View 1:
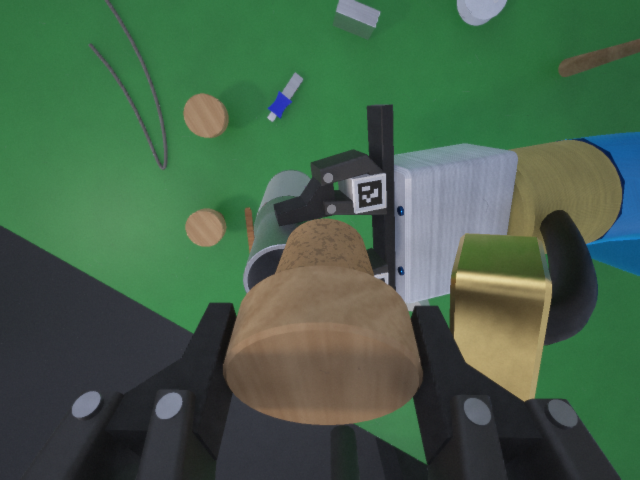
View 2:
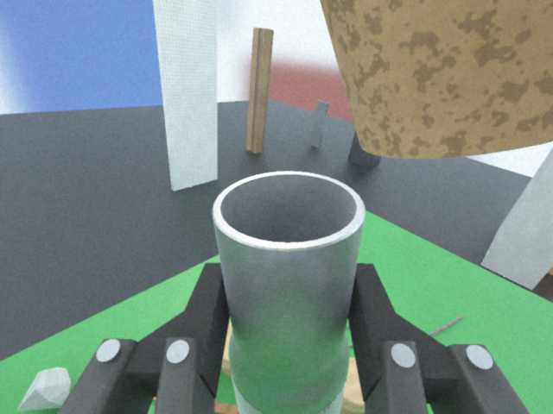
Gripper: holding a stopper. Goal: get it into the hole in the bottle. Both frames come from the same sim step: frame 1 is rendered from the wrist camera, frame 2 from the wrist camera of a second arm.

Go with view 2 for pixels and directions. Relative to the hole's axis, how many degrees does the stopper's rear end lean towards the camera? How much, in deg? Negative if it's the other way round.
-3
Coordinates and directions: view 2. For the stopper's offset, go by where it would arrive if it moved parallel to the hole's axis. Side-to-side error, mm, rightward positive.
28 mm
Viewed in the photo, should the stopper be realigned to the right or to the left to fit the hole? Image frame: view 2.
Left
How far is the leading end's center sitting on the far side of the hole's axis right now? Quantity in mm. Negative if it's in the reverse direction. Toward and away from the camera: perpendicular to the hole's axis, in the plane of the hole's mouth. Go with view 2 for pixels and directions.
-12
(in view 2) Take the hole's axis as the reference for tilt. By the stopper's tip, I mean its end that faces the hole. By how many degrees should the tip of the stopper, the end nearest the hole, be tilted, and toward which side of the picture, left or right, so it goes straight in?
15° to the left
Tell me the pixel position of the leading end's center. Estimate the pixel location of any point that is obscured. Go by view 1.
(325,250)
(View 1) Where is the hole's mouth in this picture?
(285,282)
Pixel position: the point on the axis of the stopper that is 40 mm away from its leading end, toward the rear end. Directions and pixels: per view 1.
(322,358)
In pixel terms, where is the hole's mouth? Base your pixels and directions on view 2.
(287,201)
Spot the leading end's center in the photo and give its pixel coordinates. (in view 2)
(461,124)
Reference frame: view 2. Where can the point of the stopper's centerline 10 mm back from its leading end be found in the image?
(461,43)
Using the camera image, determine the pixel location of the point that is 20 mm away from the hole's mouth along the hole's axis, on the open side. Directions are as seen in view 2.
(287,116)
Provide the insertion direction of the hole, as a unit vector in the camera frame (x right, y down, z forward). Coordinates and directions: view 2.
[0.03, 0.86, 0.51]
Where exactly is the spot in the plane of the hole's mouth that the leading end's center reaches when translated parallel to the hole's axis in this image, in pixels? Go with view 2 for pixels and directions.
(420,251)
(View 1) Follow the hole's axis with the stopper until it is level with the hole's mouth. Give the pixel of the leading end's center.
(321,226)
